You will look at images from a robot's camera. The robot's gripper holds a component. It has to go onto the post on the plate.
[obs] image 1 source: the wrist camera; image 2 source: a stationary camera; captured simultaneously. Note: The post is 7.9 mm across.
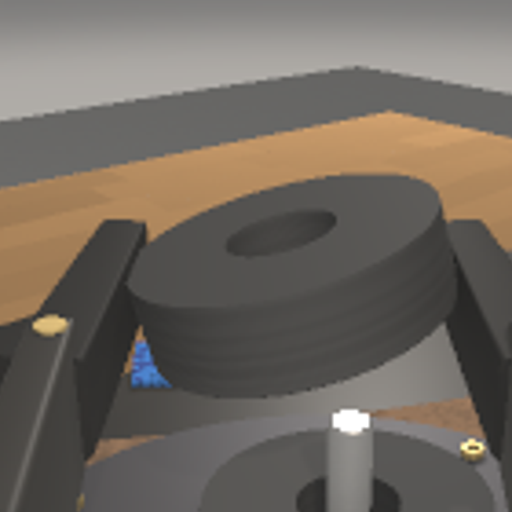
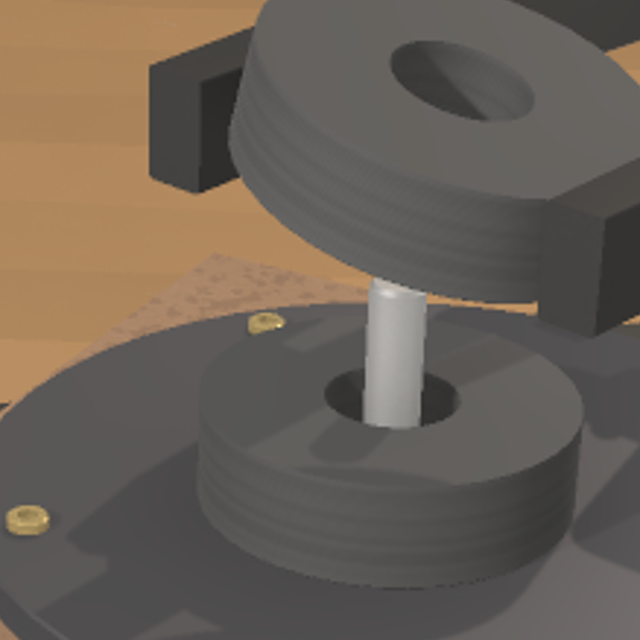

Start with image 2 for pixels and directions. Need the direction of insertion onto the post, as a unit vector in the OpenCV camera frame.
[-0.10, 0.85, 0.53]
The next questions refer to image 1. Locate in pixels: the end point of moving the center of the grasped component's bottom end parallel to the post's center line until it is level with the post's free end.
(303, 406)
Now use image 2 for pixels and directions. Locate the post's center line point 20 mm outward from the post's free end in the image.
(405, 142)
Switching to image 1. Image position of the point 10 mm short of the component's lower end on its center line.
(289, 263)
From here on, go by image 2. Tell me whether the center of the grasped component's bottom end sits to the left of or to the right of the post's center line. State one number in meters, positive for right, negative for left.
0.0037
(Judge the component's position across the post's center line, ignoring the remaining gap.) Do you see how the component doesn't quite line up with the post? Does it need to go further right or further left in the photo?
It needs to go further left.
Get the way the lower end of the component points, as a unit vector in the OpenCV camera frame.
[-0.31, 0.74, 0.60]
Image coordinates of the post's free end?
(398, 281)
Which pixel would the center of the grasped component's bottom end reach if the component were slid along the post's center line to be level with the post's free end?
(424, 310)
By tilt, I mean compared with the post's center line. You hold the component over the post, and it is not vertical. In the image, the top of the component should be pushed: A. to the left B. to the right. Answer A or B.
A
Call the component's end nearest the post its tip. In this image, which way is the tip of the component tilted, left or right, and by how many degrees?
Left, 12 degrees
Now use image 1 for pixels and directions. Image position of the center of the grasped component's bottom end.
(303, 315)
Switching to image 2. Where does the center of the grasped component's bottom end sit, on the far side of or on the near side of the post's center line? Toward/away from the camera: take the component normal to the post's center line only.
near side
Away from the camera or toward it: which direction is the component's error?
Toward the camera.
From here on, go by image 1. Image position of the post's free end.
(351, 420)
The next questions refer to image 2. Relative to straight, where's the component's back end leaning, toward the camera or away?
It's leaning toward the camera.
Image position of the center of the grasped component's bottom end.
(431, 185)
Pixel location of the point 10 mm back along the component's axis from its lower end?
(451, 118)
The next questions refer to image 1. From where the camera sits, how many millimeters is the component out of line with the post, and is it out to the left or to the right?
8.4 mm, to the left
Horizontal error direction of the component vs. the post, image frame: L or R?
L
